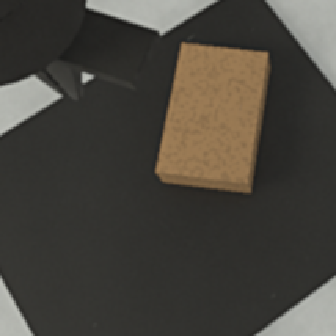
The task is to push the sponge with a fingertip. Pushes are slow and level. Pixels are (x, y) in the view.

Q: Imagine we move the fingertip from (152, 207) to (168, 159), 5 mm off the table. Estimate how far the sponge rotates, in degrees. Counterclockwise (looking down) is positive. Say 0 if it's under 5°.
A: -7
